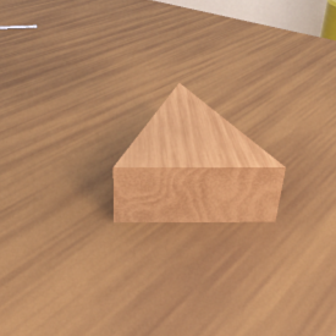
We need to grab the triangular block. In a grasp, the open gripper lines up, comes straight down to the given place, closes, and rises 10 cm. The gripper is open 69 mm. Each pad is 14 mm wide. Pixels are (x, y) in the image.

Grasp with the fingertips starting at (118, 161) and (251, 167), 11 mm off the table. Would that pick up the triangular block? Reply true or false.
true
